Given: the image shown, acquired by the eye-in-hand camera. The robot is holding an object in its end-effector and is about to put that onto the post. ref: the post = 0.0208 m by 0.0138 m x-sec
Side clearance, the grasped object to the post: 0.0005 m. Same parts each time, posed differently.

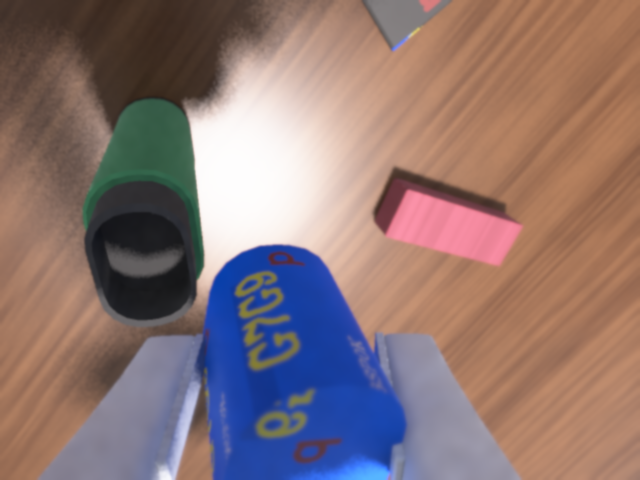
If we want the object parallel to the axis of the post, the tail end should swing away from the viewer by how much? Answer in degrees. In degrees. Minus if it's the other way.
-1
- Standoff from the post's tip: 6.6 mm

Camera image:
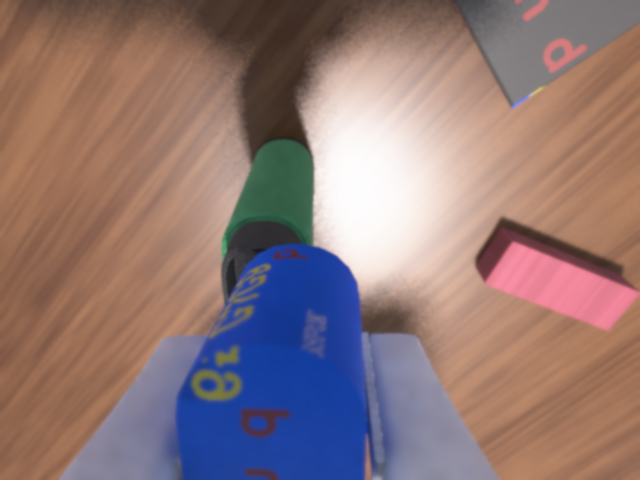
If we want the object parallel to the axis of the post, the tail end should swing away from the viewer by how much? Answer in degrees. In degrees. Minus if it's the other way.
7
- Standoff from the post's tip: 12.1 mm

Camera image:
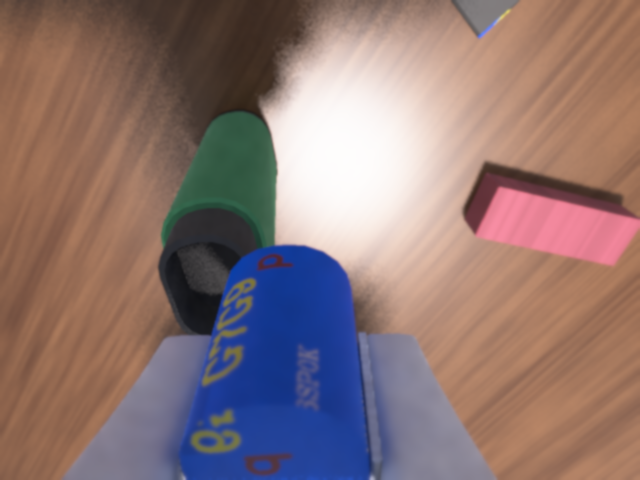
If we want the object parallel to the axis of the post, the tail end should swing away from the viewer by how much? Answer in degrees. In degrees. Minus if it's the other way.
-1
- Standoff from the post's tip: 4.7 mm
